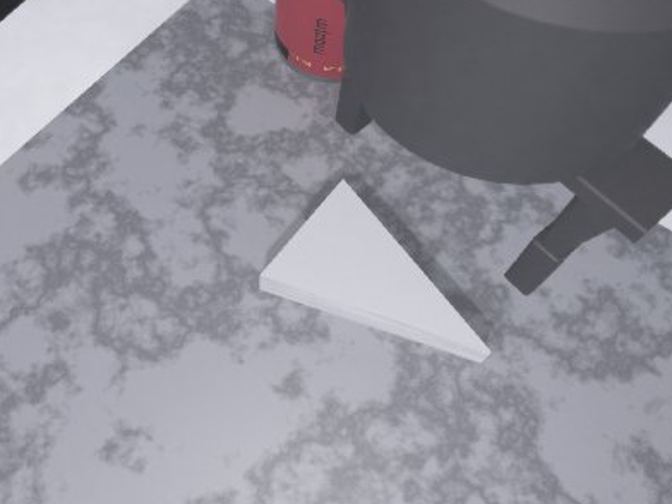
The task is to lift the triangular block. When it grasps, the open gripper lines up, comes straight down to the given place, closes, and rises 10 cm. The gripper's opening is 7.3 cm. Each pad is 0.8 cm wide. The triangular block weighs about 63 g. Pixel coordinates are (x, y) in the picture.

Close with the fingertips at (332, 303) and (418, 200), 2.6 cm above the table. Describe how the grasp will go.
The fingers miss it, and close on air.
